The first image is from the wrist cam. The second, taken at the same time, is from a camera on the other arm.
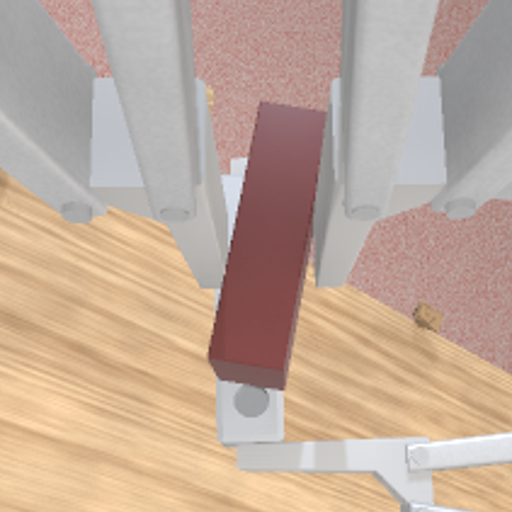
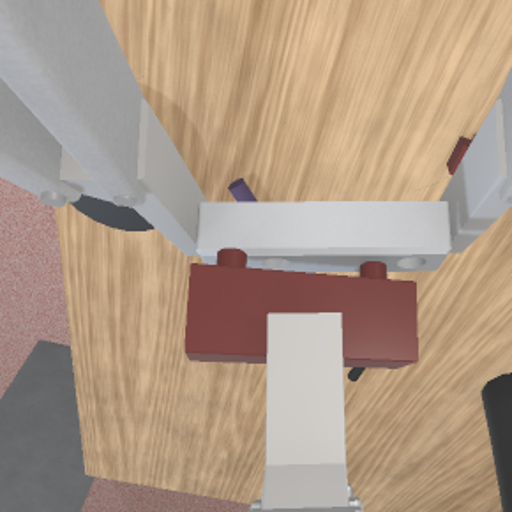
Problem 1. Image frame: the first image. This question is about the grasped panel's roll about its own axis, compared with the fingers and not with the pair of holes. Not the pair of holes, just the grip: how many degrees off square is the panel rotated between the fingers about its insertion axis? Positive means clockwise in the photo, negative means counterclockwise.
11°
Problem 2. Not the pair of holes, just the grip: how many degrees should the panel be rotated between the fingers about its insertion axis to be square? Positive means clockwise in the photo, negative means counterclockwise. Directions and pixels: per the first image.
-11°
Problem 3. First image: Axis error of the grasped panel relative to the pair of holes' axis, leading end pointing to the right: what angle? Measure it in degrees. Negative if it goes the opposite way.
1
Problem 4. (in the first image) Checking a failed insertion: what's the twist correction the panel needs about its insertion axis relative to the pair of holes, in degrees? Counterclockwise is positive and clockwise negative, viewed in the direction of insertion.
12°
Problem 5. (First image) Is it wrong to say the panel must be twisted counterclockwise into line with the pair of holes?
No
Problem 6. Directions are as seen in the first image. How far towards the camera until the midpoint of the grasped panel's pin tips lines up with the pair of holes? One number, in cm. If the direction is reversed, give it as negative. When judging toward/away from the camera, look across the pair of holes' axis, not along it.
1.13
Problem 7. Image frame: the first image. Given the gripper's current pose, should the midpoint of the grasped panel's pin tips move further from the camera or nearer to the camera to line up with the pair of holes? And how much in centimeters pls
1.13 cm nearer
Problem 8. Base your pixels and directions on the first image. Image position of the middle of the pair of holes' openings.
x=249, y=323
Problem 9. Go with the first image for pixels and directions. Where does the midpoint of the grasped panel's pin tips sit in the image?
x=275, y=278
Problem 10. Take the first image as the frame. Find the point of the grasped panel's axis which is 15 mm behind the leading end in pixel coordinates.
x=273, y=255
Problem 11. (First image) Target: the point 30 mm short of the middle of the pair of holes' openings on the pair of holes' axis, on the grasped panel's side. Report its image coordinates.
x=243, y=285
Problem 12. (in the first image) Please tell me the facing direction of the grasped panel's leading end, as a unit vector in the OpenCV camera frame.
[0.00, 0.20, 0.98]
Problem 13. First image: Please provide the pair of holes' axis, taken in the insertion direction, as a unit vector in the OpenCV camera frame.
[-0.03, 0.18, 0.98]
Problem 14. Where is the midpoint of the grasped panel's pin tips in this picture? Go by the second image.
x=305, y=258
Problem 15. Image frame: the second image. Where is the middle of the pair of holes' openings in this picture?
x=344, y=263
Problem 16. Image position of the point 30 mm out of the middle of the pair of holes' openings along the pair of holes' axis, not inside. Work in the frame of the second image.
x=346, y=361
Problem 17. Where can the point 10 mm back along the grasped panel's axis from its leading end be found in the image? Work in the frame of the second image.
x=304, y=292
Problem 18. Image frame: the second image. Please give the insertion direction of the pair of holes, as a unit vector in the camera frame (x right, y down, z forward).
[-0.02, -0.98, 0.22]
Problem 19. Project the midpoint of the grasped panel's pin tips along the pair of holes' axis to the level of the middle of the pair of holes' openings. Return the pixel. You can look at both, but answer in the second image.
x=305, y=254
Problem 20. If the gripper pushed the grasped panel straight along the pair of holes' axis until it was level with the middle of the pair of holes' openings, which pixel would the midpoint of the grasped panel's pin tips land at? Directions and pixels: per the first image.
x=275, y=280
